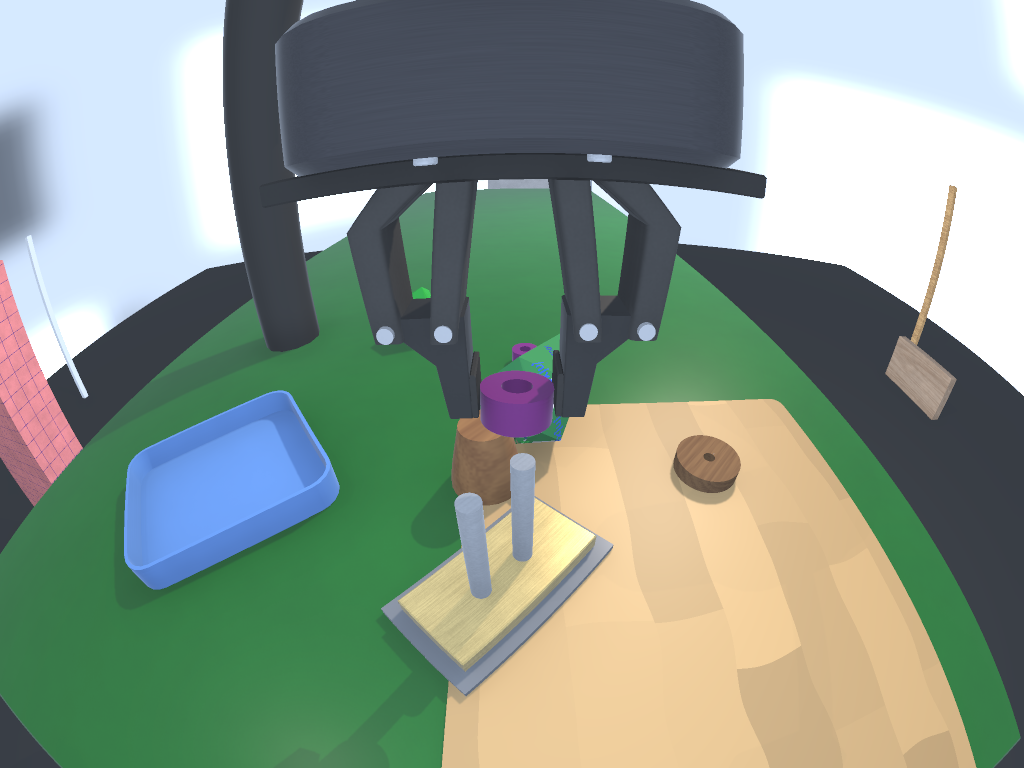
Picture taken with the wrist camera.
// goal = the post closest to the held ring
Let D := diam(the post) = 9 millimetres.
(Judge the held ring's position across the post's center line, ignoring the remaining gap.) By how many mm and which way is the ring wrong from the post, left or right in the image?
2 mm left
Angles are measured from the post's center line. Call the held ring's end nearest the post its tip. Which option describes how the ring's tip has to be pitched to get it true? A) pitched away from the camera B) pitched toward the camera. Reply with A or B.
A
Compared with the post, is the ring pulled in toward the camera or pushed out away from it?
Pulled in
